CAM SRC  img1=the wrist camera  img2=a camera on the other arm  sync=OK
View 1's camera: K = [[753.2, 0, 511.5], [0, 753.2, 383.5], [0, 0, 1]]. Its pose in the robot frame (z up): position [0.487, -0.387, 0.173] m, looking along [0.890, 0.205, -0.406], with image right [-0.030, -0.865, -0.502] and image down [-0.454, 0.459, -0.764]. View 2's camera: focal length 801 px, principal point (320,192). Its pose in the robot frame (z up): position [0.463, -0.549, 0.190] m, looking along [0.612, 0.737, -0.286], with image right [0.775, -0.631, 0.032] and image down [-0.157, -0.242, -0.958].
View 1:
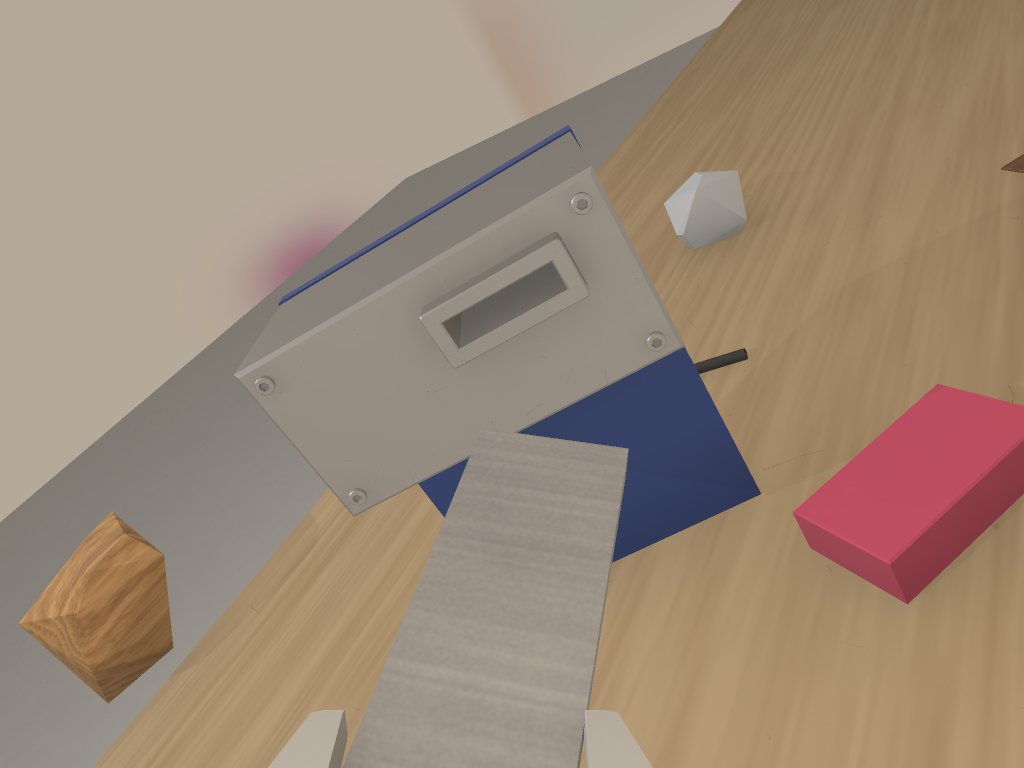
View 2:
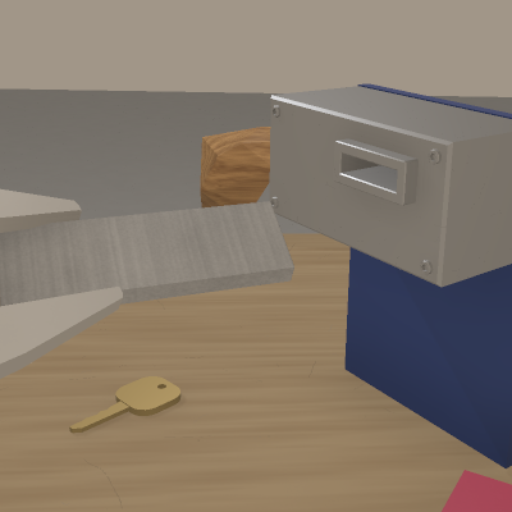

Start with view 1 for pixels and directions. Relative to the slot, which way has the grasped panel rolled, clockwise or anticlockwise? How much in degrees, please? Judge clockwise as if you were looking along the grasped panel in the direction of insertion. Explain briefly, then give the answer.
Across its tip, its midline runs from (482,441) to (627,461)
Matched to the slot, that would run from (493,469) to (619,431)
So it's rolled about 30° clockwise
Answer: 30° clockwise

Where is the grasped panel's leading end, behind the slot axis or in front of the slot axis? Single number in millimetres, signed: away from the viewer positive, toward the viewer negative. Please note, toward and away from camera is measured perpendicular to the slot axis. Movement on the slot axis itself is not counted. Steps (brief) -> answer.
View 1: tip at (553,451), slot at (504,307)
View 2: tip at (280,240), slot at (367,172)
Let g be the gap along the axis, d the offset away from view 1's camera, and s the offset to the right in view 1
s ≈ 6.7 mm
In view 1 it looks 27.0 mm out along the axis: 0.36 g + 0.93 d - 0.05 s = 27.0
In view 2 it looks 30.5 mm out along the axis: 0.75 g + 0.46 d - 0.47 s = 30.5
Solving: g = 35.2 mm, d = 15.8 mm
Answer: 15.8

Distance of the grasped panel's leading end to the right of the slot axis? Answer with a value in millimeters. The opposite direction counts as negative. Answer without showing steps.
6.7

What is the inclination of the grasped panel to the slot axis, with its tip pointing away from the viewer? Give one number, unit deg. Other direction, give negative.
-8

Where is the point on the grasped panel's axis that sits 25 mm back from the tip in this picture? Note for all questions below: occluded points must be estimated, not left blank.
(524,554)

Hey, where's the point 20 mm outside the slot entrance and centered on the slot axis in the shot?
(506,344)

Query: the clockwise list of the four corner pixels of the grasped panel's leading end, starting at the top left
(481,427), (628,447), (625,475), (483,454)

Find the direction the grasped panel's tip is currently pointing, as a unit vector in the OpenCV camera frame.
[0.23, -0.58, 0.78]

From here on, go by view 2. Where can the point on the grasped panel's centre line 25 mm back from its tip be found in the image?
(202,249)

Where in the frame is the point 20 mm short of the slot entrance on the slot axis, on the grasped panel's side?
(320,180)

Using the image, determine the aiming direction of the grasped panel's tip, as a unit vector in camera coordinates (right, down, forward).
[0.93, -0.09, 0.35]

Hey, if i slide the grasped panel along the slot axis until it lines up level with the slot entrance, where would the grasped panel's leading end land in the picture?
(364,220)

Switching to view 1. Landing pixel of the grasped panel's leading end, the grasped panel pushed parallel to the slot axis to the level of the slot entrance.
(541,368)

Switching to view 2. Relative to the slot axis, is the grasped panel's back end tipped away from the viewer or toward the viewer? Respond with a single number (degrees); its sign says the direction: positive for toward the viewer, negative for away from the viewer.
-17

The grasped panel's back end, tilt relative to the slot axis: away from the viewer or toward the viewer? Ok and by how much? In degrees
17° away
